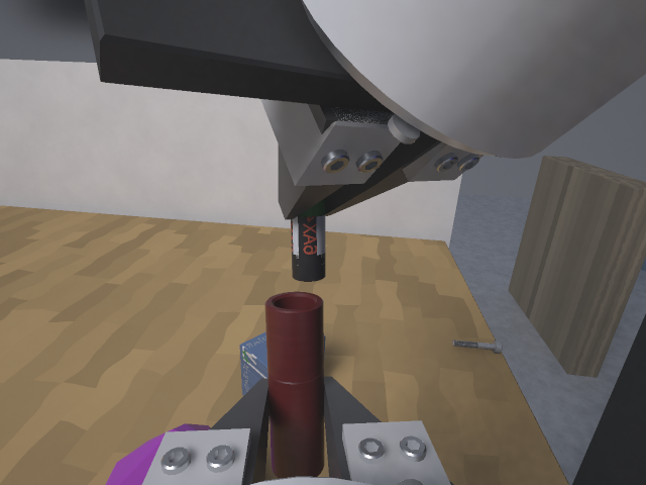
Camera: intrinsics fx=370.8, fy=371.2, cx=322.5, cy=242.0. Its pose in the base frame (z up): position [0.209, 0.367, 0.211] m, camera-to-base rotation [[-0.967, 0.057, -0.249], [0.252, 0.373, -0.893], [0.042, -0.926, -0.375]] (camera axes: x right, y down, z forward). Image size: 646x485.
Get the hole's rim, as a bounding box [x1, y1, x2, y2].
[274, 294, 314, 308]

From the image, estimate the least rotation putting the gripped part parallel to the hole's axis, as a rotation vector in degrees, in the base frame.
[0, 0, 0]

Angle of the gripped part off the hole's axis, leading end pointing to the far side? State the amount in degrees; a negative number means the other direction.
0.0

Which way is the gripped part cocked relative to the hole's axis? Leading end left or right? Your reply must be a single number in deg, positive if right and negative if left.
0.0

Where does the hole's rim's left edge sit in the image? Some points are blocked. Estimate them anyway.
[274, 301]

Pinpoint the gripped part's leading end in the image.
[308, 277]

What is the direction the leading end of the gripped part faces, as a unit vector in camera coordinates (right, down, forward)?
[0.01, 0.98, 0.20]

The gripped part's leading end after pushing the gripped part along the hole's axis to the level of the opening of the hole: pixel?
[309, 284]

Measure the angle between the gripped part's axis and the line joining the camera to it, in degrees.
73.3°

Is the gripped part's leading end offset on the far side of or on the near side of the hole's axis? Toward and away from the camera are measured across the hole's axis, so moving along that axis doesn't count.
far side

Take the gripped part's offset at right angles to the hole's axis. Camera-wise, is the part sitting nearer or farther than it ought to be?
farther

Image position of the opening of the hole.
[294, 300]

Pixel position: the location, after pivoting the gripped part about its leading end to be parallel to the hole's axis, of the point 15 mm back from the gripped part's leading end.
[308, 229]

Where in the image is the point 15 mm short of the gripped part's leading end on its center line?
[308, 229]

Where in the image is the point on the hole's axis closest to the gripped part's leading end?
[294, 292]

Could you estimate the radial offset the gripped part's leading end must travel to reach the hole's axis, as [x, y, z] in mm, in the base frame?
[7.0, 12.5, 2.4]

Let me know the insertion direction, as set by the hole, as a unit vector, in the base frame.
[0.00, 0.19, -0.98]

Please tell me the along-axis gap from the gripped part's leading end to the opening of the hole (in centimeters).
0.2 cm
